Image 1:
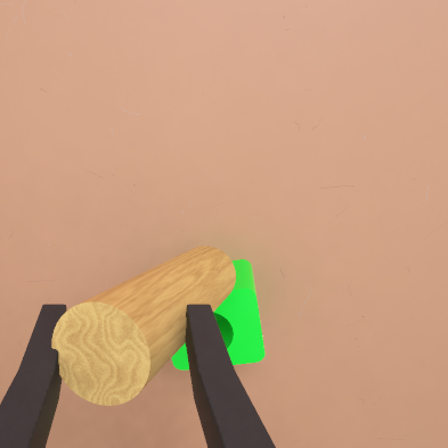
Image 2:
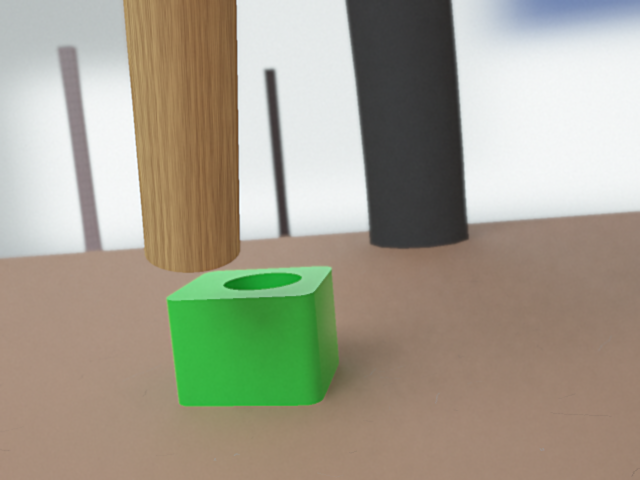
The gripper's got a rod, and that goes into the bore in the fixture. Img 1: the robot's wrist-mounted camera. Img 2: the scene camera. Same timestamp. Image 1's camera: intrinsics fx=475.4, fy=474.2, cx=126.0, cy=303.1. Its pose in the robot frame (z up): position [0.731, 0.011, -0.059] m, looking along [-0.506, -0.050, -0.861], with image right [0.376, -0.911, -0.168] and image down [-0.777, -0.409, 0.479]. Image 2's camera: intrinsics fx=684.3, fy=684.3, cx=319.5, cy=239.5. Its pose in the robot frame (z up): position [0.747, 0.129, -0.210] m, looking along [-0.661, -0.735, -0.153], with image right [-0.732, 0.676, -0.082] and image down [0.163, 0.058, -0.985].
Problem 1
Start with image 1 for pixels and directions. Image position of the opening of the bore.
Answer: (206, 334)

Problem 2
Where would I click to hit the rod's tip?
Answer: (205, 275)

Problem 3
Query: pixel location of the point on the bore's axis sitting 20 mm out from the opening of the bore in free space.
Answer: (205, 358)

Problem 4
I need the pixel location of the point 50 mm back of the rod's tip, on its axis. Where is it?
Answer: (166, 304)

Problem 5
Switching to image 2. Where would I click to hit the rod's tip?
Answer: (193, 249)

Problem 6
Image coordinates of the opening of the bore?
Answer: (262, 281)

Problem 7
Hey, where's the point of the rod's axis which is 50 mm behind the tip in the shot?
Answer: (183, 53)

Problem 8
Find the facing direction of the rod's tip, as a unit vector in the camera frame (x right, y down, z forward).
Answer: [-0.04, 0.89, 0.45]

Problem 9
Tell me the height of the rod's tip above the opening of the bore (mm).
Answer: 17.5 mm

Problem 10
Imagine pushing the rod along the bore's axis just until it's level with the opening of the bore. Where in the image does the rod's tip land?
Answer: (200, 314)

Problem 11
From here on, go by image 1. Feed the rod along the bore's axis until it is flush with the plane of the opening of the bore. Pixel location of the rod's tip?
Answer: (206, 258)

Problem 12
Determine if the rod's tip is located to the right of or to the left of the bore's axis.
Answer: left

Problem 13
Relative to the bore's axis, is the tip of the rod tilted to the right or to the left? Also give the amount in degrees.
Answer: right, 13°

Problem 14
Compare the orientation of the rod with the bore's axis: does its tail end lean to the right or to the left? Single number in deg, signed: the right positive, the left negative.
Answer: -13

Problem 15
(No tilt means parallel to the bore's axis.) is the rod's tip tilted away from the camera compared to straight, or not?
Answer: yes

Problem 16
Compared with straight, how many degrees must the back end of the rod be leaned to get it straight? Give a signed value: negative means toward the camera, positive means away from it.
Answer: +14°

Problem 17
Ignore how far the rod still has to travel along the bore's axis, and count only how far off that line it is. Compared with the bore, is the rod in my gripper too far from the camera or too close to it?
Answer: It's too close to the camera.
